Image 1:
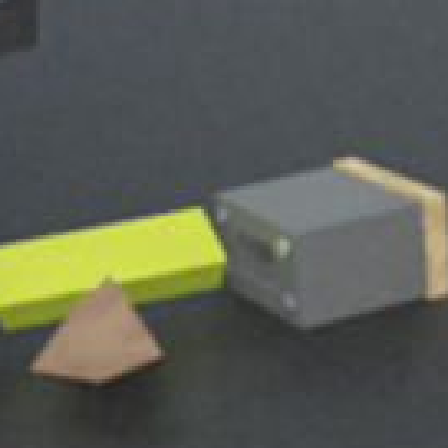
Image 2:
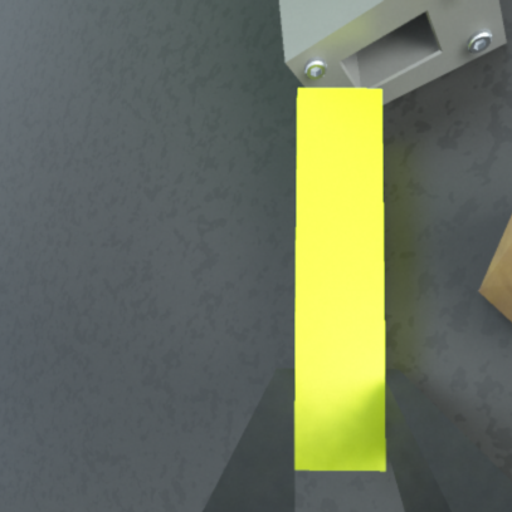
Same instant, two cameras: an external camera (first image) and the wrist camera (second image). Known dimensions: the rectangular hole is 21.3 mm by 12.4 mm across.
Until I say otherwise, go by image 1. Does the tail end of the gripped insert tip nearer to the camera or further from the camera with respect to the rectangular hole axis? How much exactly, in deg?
Further, 6°

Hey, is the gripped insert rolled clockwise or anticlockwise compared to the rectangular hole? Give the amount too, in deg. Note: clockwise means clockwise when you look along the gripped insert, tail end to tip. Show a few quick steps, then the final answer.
Across its tip, its midline runs from (197, 221) to (223, 273)
Matched to the rectangular hole, that would run from (197, 237) to (223, 257)
So it's rolled about 32° clockwise
=> Clockwise, 32°

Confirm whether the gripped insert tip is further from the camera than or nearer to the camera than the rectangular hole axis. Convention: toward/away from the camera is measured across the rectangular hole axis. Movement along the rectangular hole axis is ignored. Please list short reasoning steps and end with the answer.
Image 1: tip at (210, 247), rectangular hole at (254, 259)
Image 2: tip at (337, 105), rectangular hole at (390, 57)
Let g be the gap along the axis, d the offset away from image 1's camera, and s the offset downward in image 1
s ≈ -6.7 mm
In image 1 it looks 11.7 mm out along the axis: 0.89 g + 0.45 d = 11.7
In image 2 it looks -15.0 mm across the axis (right is positive): -0.81 d + 0.59 s = -15.0
Solving: g = 6.3 mm, d = 13.6 mm
=> Further
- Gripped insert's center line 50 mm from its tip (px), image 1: (53, 278)
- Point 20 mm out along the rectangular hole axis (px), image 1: (194, 274)
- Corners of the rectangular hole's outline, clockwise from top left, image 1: (234, 230), (271, 249), (274, 289), (237, 269)
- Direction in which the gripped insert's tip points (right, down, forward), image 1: [0.95, -0.16, 0.26]
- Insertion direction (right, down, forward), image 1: [0.91, -0.17, 0.37]
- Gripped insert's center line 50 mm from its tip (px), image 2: (337, 290)
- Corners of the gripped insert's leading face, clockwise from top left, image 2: (297, 88), (381, 88), (372, 121), (297, 120)
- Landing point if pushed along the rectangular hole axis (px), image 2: (334, 84)
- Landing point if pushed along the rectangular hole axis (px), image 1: (228, 242)
